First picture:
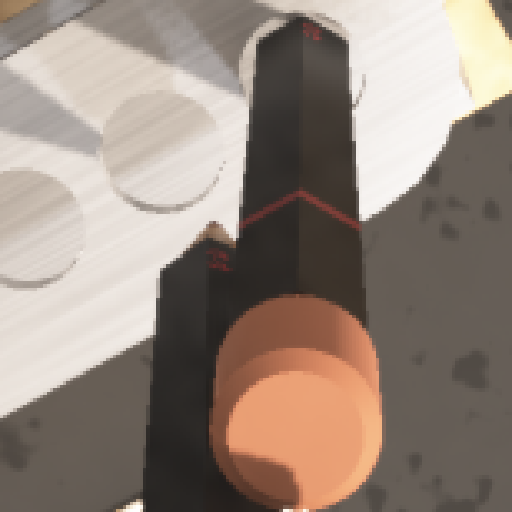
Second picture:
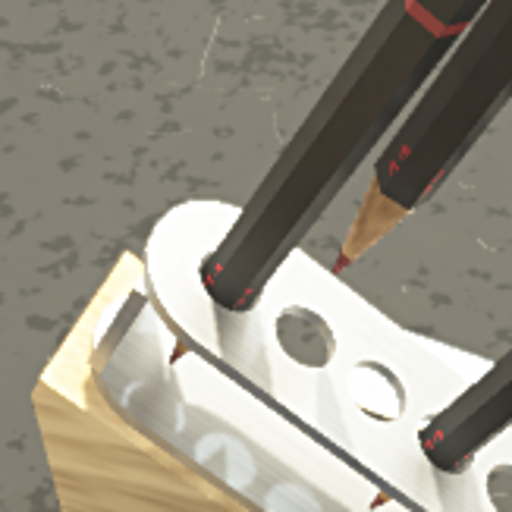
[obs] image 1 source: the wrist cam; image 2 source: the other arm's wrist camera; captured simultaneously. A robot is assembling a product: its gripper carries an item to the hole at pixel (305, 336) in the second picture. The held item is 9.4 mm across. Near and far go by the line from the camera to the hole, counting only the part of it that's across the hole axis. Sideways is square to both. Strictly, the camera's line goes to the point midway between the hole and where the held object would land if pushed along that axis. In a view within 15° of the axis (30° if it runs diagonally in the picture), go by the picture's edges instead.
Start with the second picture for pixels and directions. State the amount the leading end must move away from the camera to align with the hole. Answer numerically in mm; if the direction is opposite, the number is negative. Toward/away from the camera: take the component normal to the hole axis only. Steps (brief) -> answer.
The second picture: leading end at (334, 272), hole at (305, 336)
The first picture: leading end at (214, 226), hole at (161, 152)
Let g be the gap along the axis, d the offset away from the second picture's camera, and s the offset to the right in the second picture
s ≈ -3.0 mm
In the second picture it looks 10.1 mm out along the axis: 0.7 g + 0.71 d + 0.01 s = 10.1
In the first picture it looks 5.9 mm across the axis (right is positive): 0.57 d - 0.82 s = 5.9
Solving: g = 8.4 mm, d = 6.0 mm
=> -6.0
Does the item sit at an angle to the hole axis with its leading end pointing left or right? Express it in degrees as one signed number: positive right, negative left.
+2
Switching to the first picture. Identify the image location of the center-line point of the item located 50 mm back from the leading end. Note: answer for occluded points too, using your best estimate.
(213, 416)
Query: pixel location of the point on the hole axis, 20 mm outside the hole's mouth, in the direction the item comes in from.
(147, 212)
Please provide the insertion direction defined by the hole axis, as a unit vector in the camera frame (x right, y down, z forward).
[0.02, -0.26, 0.96]
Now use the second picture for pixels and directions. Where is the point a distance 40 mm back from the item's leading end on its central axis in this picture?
(476, 83)
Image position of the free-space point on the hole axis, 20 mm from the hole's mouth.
(370, 261)
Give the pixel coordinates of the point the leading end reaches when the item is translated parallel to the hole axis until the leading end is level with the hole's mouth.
(308, 302)
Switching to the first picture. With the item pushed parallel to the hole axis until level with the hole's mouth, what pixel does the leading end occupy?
(217, 200)
